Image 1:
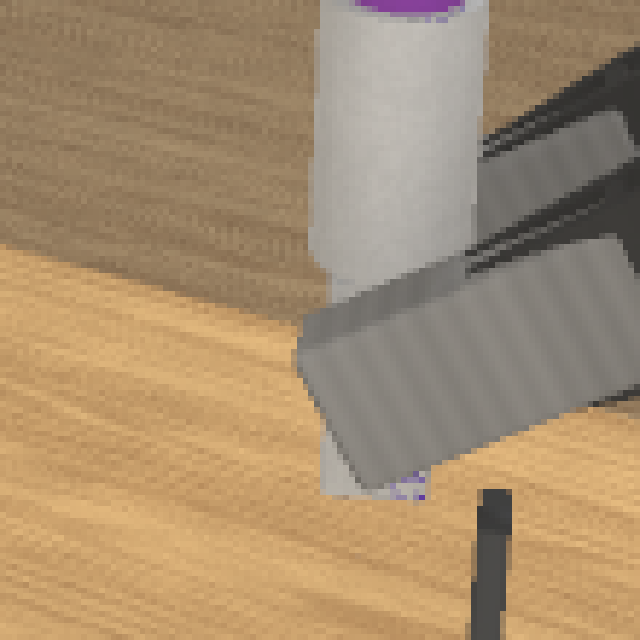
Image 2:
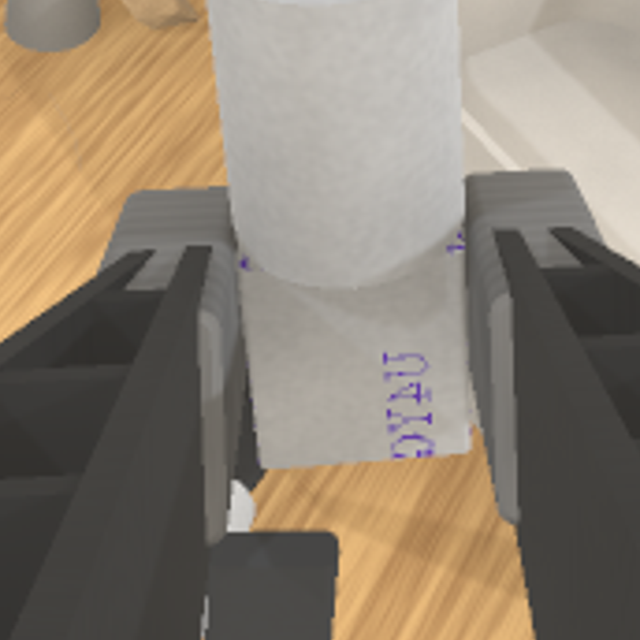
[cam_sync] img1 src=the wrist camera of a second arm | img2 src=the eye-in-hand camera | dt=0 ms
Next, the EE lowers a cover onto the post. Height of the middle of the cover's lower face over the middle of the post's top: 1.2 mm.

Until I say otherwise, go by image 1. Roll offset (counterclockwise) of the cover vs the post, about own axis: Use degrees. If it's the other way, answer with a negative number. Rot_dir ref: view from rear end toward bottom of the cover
0

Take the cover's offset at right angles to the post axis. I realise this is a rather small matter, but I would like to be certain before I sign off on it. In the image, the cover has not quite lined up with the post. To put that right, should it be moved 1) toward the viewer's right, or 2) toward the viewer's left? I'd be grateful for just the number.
1

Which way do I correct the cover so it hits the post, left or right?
right

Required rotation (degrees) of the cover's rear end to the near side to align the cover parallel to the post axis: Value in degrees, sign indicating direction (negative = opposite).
-7

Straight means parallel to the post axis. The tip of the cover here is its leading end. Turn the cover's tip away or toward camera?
toward

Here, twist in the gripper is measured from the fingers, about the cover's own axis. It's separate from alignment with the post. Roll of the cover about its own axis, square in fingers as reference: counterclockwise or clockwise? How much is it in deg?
0°

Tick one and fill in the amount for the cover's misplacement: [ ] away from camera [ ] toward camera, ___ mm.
Away from camera, 5.9 mm

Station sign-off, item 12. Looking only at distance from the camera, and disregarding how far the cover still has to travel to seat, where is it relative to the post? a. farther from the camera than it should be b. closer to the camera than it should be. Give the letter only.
a
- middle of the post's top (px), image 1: [495, 510]
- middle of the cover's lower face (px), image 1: [379, 454]
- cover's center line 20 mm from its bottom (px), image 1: [392, 220]
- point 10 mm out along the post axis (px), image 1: [504, 386]
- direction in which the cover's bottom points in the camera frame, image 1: [-0.07, 0.93, 0.36]
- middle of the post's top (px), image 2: [274, 548]
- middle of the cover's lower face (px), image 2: [364, 413]
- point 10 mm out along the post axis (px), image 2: [281, 438]
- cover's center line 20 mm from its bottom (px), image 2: [347, 186]
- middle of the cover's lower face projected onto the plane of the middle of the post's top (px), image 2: [363, 426]
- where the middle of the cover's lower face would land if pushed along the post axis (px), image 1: [378, 469]
